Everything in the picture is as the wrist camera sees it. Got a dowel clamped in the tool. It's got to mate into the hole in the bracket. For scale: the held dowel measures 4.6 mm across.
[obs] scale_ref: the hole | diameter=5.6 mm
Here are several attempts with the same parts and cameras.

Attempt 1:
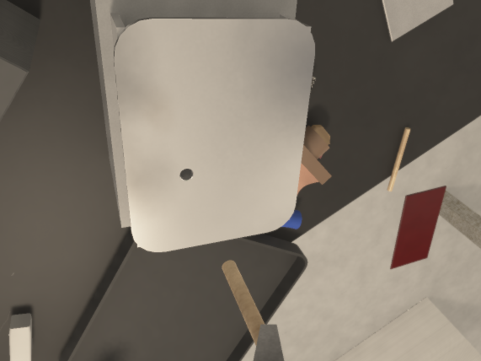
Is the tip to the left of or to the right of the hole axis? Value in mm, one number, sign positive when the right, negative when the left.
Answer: 0

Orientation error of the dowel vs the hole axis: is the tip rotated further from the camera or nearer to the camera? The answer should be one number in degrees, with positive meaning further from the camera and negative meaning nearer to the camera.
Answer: +0.3

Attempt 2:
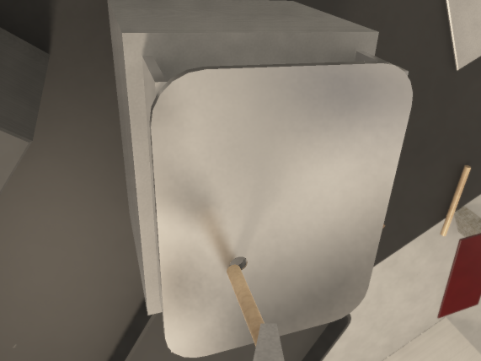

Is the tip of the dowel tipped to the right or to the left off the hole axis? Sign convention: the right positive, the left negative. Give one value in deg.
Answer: +1.1

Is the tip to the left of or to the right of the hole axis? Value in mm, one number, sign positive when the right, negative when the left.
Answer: -2

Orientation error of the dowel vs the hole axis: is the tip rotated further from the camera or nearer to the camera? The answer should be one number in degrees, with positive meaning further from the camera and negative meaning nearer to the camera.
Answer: +3.3

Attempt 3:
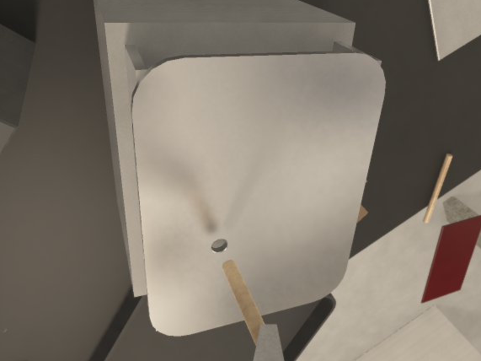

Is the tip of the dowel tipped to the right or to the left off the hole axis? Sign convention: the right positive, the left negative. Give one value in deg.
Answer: 0.0

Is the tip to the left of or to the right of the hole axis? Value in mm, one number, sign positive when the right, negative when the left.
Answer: 0

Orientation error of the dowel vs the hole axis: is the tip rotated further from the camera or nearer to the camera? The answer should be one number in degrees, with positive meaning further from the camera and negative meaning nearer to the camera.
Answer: 0.0

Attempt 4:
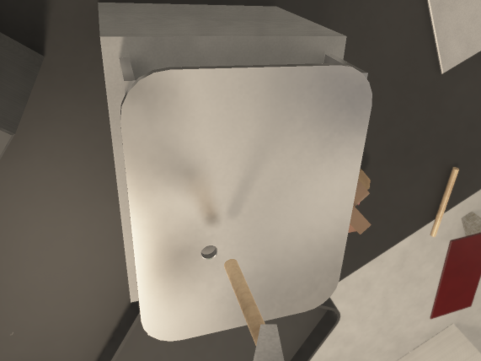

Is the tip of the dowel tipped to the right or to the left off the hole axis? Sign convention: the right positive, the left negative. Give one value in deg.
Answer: -0.6

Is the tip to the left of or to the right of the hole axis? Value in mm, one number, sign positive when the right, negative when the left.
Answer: +5

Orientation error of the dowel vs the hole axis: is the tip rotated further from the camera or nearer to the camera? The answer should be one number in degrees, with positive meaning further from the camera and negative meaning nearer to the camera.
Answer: -2.4

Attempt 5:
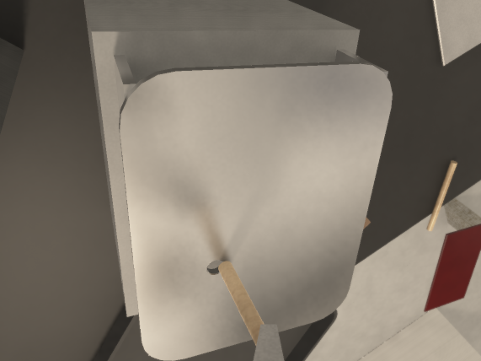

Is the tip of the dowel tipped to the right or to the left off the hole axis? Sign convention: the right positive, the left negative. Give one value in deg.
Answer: -2.3

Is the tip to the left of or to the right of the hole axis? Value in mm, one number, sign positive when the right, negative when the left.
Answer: +3

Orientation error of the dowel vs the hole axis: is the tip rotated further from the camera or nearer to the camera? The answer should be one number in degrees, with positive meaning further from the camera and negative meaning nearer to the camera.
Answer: -0.6

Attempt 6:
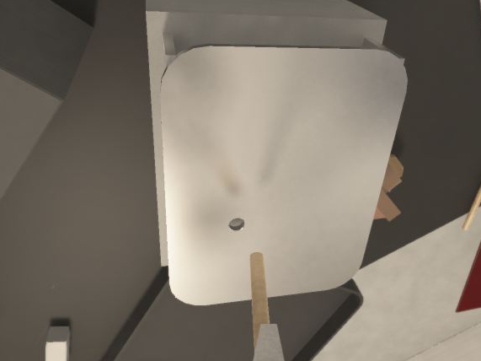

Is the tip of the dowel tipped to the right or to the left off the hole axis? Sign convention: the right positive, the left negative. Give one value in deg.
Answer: +9.1

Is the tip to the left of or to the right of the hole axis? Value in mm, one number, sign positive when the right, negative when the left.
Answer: +3

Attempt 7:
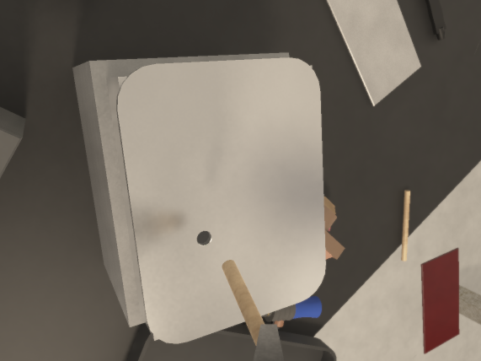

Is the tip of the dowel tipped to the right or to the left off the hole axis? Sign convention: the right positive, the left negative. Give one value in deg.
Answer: +4.9

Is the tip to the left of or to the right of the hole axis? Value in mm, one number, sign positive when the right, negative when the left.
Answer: -2

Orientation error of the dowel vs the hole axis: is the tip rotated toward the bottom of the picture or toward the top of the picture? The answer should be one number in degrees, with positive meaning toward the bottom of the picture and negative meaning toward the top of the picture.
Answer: -18.5

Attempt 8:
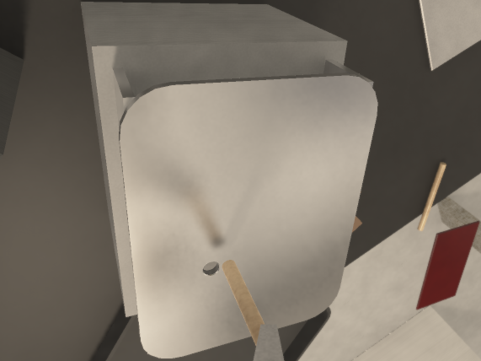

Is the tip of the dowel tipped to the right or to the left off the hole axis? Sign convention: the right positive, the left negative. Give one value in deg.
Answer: +0.7

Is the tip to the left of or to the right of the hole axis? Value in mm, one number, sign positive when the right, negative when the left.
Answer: +6

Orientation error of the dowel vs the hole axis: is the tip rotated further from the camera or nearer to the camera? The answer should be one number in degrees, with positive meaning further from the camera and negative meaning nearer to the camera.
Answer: +0.2
